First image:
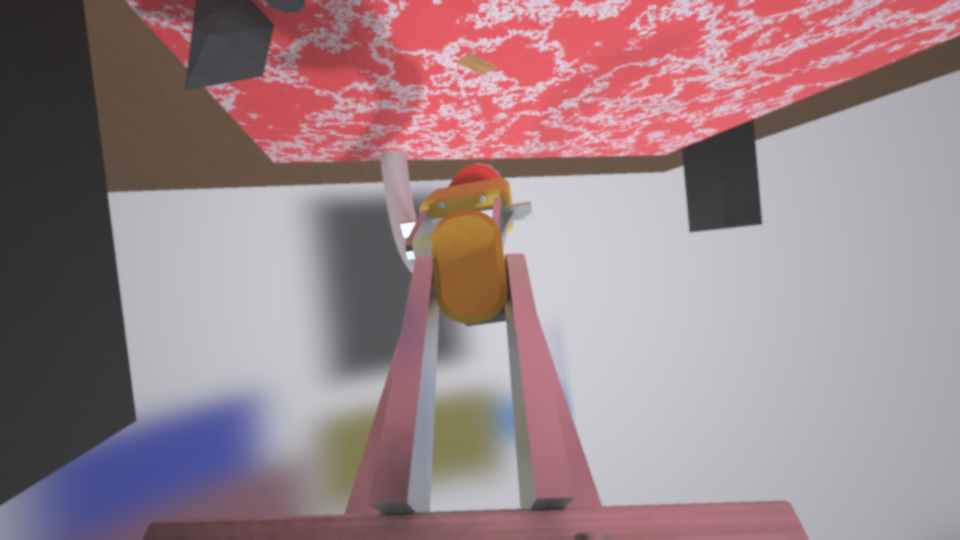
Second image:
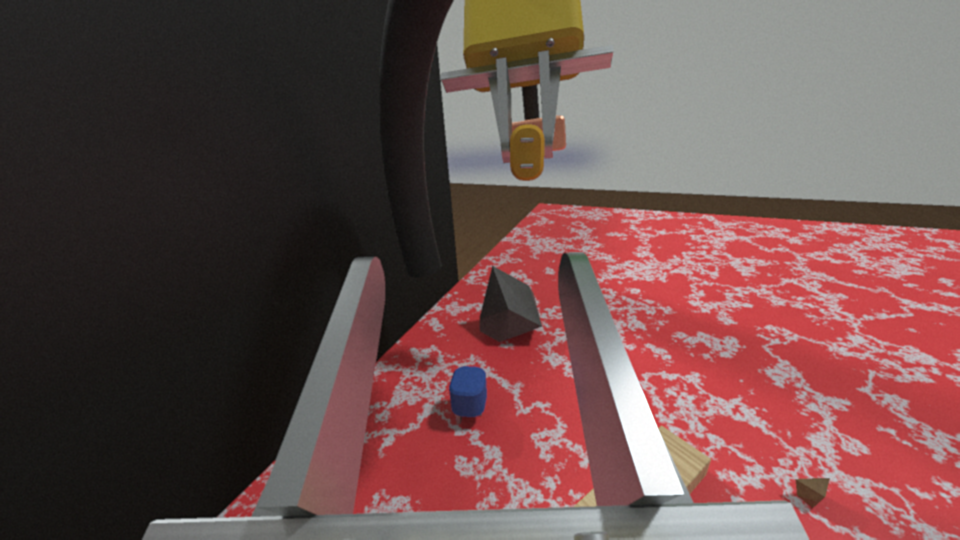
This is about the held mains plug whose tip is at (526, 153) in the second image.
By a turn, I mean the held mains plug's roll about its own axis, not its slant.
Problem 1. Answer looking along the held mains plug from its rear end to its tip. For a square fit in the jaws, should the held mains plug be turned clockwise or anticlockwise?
Clockwise
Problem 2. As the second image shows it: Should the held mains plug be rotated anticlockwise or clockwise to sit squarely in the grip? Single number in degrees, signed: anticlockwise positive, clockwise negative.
4
